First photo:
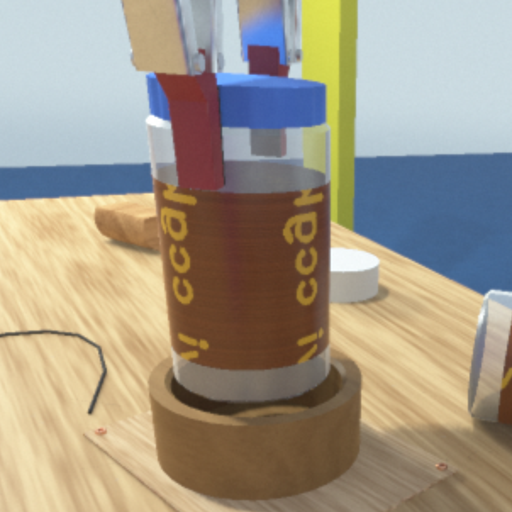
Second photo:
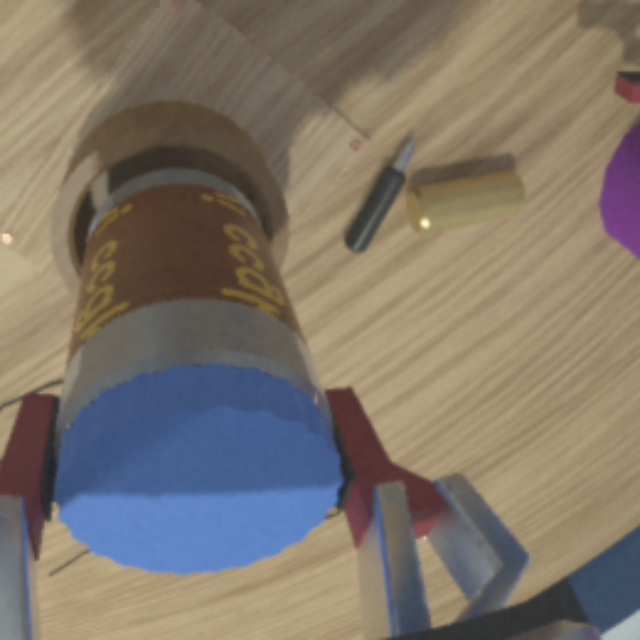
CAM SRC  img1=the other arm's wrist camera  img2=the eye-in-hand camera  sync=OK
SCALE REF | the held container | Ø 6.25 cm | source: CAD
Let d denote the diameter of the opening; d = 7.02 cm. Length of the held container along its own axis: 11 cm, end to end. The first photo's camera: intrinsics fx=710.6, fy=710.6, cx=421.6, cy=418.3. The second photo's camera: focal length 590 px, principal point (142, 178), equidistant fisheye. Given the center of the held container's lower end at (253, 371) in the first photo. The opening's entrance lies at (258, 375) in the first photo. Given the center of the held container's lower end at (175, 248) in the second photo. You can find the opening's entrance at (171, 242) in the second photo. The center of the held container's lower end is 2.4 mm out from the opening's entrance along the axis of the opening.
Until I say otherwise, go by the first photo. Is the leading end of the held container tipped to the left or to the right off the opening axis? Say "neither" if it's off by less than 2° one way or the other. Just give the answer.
neither
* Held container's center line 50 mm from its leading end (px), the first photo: (247, 252)
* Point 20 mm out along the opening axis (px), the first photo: (256, 330)
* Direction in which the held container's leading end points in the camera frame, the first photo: [-0.06, 0.88, 0.48]
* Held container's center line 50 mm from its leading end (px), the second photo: (183, 334)
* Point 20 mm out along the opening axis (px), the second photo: (173, 271)
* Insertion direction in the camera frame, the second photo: [0.00, -0.38, 0.93]
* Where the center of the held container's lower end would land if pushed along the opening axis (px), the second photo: (175, 245)
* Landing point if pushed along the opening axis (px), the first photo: (254, 376)
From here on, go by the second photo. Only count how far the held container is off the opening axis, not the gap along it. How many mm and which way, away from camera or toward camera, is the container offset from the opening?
1.3 mm away from the camera.
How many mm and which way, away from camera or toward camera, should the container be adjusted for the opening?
1.3 mm toward the camera.
